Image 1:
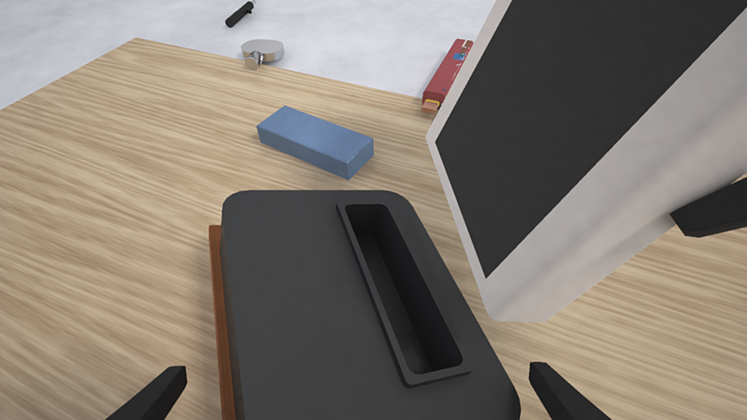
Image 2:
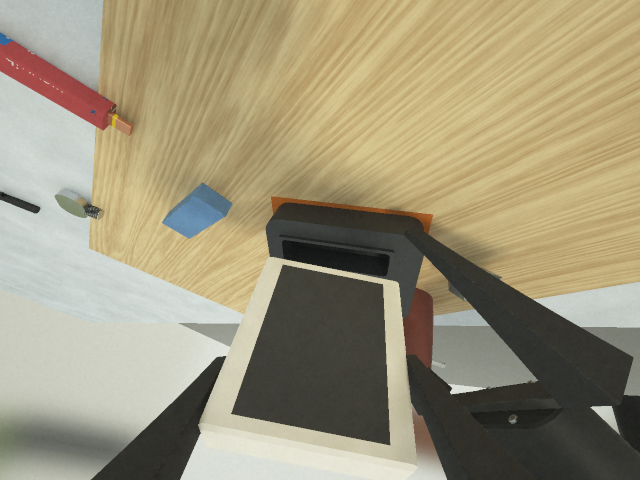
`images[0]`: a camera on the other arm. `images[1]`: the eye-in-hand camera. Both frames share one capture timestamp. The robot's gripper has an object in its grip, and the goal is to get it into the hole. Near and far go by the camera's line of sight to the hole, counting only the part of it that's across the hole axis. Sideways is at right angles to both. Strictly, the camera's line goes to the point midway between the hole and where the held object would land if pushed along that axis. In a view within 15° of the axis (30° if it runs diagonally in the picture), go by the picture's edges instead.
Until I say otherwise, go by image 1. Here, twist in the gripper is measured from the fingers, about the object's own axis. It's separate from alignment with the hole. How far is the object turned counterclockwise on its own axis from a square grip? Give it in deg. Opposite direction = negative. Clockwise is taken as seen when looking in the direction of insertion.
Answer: -9
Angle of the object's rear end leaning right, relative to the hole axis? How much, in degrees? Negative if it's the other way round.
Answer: 4
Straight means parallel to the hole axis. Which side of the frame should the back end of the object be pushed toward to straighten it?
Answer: Left
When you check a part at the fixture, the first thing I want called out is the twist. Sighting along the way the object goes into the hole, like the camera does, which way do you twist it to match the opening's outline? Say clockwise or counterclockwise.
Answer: counterclockwise
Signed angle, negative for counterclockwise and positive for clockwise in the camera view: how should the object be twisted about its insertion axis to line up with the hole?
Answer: -9°
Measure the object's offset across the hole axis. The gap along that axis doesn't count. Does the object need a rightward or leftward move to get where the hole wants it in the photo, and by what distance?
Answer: Leftward, 12.1 mm
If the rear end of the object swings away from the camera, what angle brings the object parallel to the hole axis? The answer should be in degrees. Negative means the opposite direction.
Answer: 4
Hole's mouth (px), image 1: (396, 273)
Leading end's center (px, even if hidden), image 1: (475, 215)
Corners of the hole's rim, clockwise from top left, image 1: (342, 204), (385, 203), (466, 364), (411, 376)
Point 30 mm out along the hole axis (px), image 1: (430, 206)
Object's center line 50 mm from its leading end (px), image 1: (599, 53)
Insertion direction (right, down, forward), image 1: [-0.27, 0.72, 0.63]
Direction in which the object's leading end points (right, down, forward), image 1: [-0.30, 0.65, 0.70]
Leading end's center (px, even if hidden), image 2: (331, 279)
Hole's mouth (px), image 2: (333, 258)
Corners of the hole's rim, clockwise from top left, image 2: (281, 239), (390, 254), (386, 277), (284, 261)
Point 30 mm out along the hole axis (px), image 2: (322, 294)
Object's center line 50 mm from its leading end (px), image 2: (317, 374)
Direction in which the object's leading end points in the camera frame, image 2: [0.12, -0.61, 0.78]
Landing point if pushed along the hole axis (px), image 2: (342, 243)
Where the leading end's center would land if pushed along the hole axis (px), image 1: (434, 281)
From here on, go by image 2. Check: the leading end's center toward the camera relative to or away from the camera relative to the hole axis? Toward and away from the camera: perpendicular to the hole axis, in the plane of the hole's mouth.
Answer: Toward
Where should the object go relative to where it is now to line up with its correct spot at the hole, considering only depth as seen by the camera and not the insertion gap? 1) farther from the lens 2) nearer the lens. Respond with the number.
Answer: 1
